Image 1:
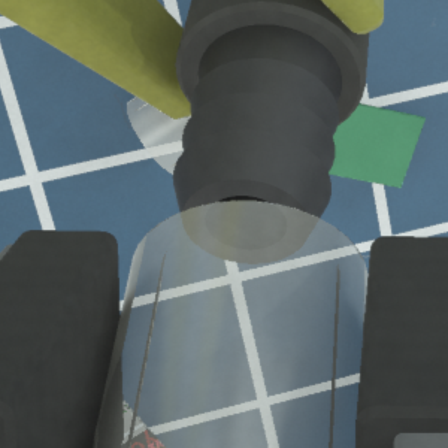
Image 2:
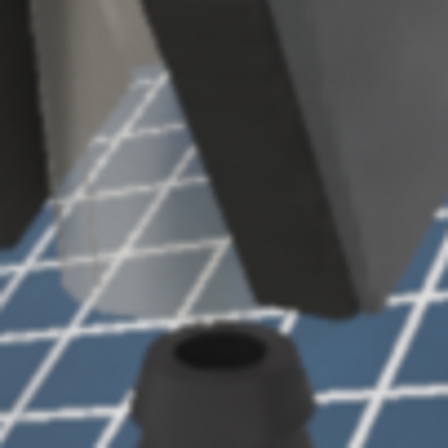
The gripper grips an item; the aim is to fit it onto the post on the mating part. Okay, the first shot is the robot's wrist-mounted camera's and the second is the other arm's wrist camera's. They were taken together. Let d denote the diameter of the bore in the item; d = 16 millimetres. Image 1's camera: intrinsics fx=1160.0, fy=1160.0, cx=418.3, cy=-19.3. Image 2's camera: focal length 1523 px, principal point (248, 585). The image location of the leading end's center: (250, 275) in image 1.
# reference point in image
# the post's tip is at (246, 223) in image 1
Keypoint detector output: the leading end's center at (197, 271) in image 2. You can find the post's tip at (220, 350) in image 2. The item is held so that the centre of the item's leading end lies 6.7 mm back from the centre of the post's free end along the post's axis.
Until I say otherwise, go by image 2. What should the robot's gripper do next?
Move the item 1.6 mm right. Then guide it straight on.
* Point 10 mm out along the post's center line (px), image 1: (231, 311)
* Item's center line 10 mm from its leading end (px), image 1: (239, 375)
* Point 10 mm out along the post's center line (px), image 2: (216, 230)
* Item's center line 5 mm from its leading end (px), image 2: (193, 208)
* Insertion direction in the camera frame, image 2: [0.02, 0.84, 0.55]
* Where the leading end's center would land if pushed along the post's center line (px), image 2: (200, 350)
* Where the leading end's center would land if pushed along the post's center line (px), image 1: (260, 217)
